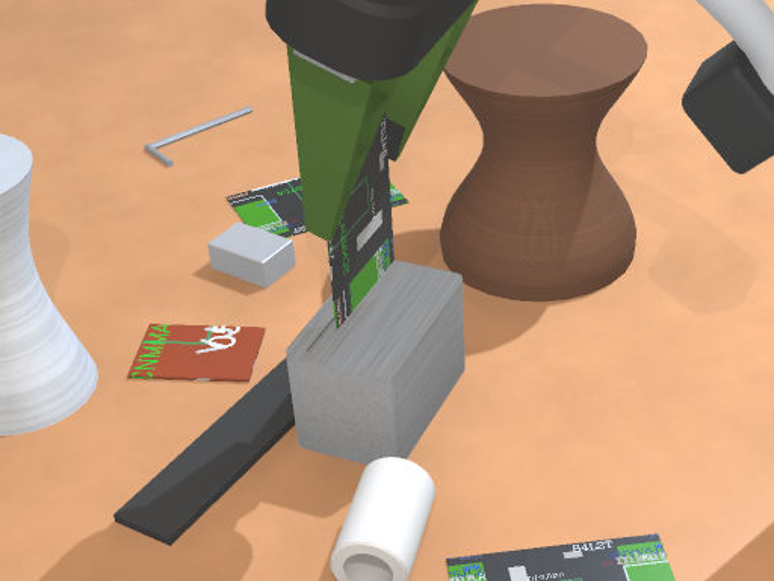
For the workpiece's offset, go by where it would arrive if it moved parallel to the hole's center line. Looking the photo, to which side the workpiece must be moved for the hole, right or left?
Left

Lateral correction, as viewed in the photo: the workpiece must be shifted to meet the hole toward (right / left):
Left

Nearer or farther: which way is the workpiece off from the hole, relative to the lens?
Nearer

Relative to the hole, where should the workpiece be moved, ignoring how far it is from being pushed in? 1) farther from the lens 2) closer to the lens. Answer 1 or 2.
1

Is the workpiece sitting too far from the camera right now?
No
